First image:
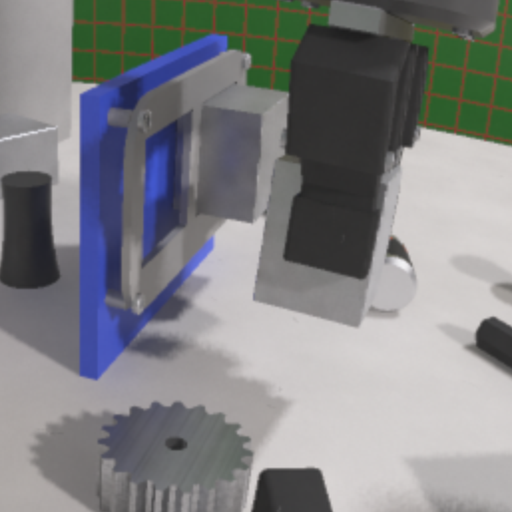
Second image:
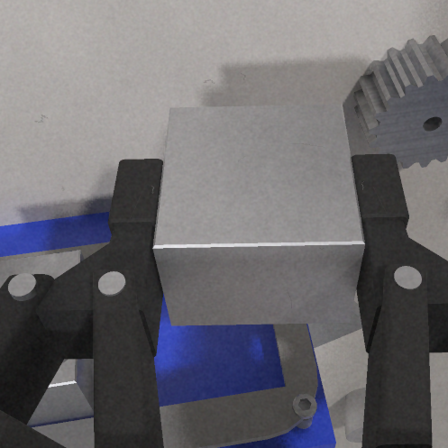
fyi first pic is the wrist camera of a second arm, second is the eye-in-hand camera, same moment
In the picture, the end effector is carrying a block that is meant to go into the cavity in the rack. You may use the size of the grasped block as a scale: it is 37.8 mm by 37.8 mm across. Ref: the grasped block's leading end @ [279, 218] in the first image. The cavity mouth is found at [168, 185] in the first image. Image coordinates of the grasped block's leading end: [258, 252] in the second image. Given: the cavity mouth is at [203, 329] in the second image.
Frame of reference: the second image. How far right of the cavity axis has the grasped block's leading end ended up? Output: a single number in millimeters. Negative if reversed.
16.0

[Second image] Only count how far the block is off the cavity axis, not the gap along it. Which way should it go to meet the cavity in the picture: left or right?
Left

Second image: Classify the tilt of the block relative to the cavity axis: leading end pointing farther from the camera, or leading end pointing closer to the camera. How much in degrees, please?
1.4 deg closer

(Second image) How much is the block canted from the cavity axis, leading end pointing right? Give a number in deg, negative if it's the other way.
-0.1

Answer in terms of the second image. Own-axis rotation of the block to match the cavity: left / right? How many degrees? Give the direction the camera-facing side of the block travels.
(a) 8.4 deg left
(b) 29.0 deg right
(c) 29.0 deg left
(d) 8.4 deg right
d
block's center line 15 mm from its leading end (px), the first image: [333, 231]
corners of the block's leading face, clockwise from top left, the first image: [274, 158], [304, 144], [283, 268], [251, 300]
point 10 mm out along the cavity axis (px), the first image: [200, 191]
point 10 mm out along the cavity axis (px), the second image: [200, 312]
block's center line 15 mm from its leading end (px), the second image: [258, 211]
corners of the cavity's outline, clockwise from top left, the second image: [130, 279], [261, 260], [286, 386], [134, 410]
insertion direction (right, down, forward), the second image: [0.02, 0.65, 0.76]
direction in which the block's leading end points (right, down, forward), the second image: [0.02, 0.67, 0.75]
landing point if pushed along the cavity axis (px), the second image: [260, 328]
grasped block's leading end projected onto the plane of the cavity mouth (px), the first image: [149, 193]
